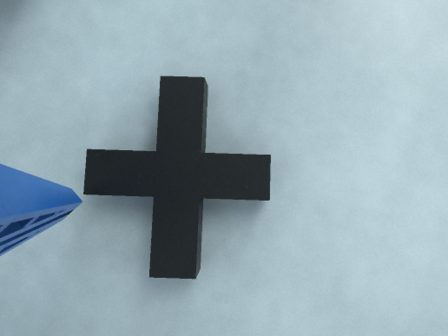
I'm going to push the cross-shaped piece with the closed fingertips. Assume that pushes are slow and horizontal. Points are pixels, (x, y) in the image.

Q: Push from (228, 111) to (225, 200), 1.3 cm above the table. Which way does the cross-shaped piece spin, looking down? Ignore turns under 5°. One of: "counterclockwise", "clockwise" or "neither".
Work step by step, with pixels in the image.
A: In the image, it goes mostly down.
The center of mass is at (180, 174).
The push's line passes right of the center of mass.
Pushing down, right of the center of mass, turns it clockwise.
Answer: clockwise
